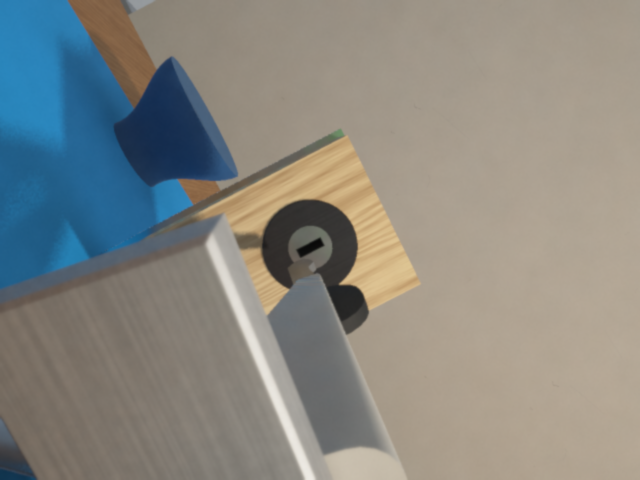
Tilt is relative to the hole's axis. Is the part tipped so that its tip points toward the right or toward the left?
Its tip points toward the left.

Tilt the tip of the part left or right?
Right

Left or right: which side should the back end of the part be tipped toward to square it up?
Left

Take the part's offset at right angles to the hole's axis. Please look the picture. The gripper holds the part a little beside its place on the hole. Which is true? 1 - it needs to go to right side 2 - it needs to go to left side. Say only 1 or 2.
1

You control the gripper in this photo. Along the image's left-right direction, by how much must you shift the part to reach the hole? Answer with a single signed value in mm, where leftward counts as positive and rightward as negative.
-3 mm

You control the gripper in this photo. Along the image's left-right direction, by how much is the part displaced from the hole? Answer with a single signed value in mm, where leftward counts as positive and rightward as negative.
+3 mm

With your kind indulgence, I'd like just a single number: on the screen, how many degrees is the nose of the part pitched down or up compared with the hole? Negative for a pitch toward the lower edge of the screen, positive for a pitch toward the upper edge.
+7°

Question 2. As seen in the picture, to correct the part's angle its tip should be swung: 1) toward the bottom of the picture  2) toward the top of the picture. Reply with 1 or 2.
1

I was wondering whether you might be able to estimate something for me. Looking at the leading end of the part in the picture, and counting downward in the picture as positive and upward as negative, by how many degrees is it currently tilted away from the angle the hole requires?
-7°

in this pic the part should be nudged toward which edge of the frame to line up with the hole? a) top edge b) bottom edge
a

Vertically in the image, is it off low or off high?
Low

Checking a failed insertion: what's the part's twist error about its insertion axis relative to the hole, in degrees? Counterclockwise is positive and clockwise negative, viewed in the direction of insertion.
-7°
